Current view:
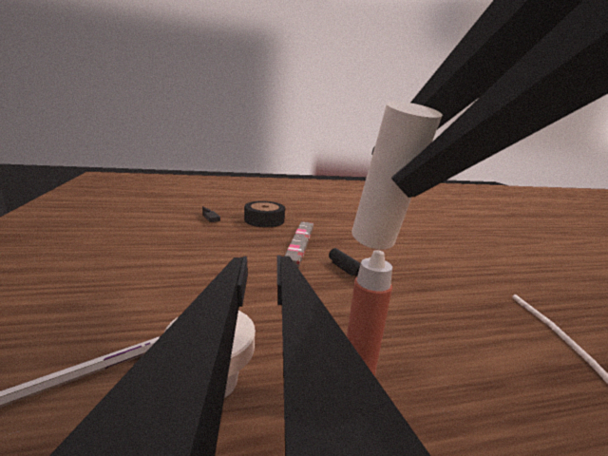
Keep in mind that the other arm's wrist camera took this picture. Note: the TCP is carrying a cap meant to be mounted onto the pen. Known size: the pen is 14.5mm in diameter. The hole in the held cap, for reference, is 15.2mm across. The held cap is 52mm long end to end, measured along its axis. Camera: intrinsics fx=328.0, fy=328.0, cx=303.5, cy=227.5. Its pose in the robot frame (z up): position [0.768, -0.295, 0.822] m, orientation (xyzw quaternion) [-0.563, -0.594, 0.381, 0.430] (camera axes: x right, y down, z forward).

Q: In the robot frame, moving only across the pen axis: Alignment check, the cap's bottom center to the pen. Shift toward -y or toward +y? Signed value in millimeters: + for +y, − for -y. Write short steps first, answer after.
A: Move to the right ≈ 3.3 mm, along [0.27, 0.96, 0.00]
Move further from the camera ≈ -0.9 mm, along [-0.96, 0.27, 0.00]
y: 3.3 × 0.96 + -0.9 × 0.27 = 2.9 mm
Final answer: 2.9
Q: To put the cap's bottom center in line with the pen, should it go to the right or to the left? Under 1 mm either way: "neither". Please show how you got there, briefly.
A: Bottom at (373, 236), pen at (378, 252)
Gap along the axis ≈ 6.3 mm
Pushed straight on, it lands at (371, 250)
Its miss has a component of 8.0 px to the left
Scale that way ≈ 2.44 px/mm
Offset = 8.0 / 2.44 = 3.3 mm
Final answer: Right
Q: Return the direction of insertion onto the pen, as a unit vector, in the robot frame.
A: [0.00, 0.00, -1.00]
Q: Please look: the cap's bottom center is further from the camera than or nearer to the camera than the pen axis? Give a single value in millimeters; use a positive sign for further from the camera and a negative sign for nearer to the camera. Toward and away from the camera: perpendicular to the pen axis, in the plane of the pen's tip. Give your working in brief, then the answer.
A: Bottom at (373, 236), pen at (378, 252)
Gap along the axis ≈ 6.3 mm
Pushed straight on, it lands at (371, 250)
Its miss has a component of 0.8 px further from the camera
Scale that way ≈ 0.9 px/mm
Offset = 0.8 / 0.9 = 0.9 mm
Final answer: 0.9
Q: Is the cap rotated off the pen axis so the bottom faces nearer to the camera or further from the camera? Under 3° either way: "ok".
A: Further
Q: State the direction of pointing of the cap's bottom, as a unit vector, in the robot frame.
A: [-0.23, -0.06, -0.97]
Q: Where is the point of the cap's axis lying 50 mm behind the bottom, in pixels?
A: (412, 114)
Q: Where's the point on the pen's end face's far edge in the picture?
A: (379, 250)
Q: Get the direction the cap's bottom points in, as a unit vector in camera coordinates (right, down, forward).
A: [-0.14, 0.82, 0.55]
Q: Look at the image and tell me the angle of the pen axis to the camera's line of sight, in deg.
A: 68°
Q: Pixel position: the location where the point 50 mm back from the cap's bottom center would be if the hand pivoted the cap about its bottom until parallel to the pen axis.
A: (394, 109)
